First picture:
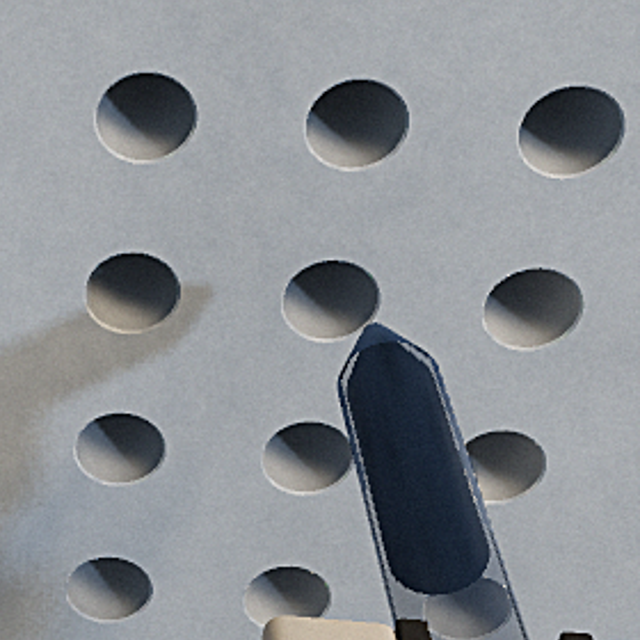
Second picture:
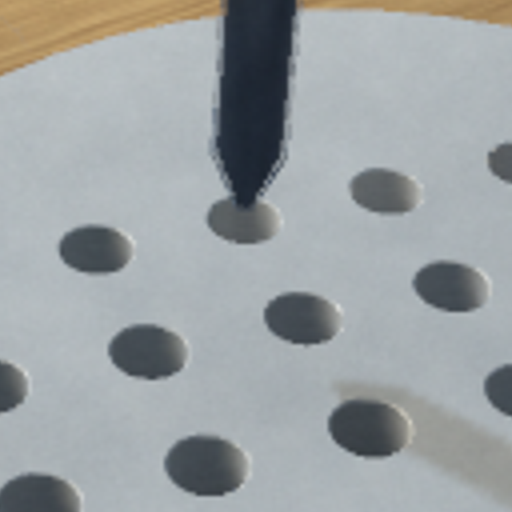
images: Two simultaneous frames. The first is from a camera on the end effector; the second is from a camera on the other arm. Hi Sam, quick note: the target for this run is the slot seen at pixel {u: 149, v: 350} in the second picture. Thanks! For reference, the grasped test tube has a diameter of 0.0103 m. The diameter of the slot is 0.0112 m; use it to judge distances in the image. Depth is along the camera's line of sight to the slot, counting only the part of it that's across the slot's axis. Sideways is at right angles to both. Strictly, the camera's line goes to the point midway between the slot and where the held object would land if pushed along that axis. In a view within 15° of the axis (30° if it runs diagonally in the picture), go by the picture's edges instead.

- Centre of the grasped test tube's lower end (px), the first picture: (374, 332)
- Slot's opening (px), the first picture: (356, 125)
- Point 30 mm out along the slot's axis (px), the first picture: (401, 263)
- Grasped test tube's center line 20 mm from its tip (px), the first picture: (407, 448)
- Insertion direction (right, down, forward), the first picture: [0.08, -0.50, 0.86]
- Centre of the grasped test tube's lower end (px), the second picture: (244, 207)
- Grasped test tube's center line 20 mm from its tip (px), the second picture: (254, 85)
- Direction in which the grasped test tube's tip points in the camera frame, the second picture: [-0.02, 0.72, 0.69]
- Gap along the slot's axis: 0.0229 m
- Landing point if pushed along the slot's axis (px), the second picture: (234, 331)
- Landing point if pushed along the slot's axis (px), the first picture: (343, 224)
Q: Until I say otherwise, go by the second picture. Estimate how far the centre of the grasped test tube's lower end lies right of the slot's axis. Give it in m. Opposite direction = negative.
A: 0.0120
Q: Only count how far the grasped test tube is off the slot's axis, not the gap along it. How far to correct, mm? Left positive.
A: 12.0 mm
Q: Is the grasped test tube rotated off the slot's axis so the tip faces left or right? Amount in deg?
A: 0°
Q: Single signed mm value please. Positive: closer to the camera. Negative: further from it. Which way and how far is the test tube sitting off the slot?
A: -5.2
